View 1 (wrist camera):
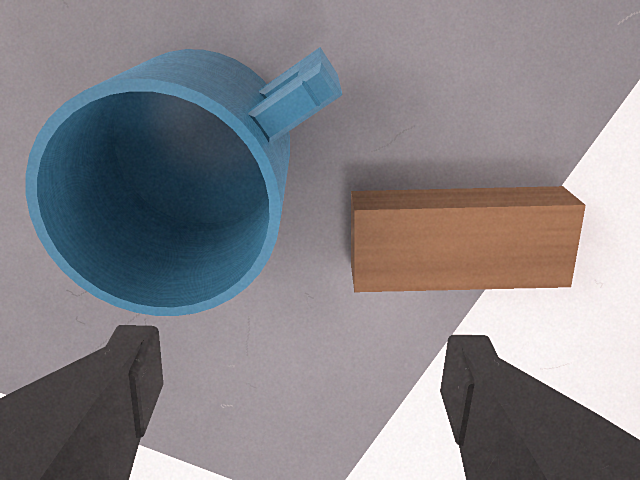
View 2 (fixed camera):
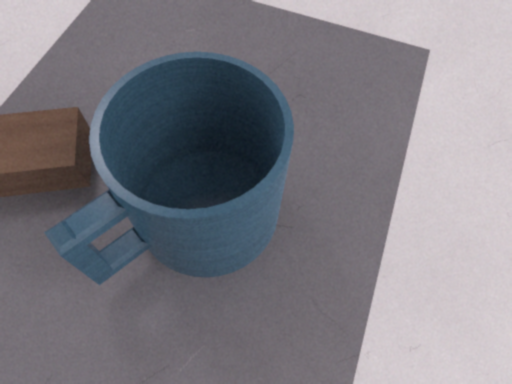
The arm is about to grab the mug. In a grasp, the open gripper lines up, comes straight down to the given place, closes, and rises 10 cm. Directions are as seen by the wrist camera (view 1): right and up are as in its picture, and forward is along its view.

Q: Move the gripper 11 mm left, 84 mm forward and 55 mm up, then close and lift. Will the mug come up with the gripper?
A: Yes
